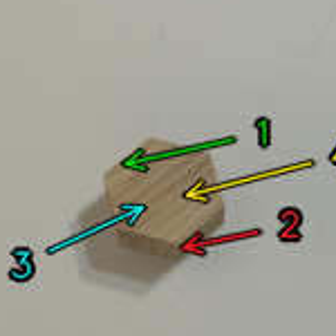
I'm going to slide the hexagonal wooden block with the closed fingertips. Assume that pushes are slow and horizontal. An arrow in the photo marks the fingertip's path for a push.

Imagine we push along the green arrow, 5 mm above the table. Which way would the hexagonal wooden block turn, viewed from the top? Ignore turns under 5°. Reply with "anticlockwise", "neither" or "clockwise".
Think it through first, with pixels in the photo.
The push goes from [233, 139] to [125, 163].
In the photo, it goes mostly left.
The center of mass is at [164, 199].
The push's line passes above the center of mass.
Pushing left, above the center of mass, turns it counterclockwise.
Answer: anticlockwise
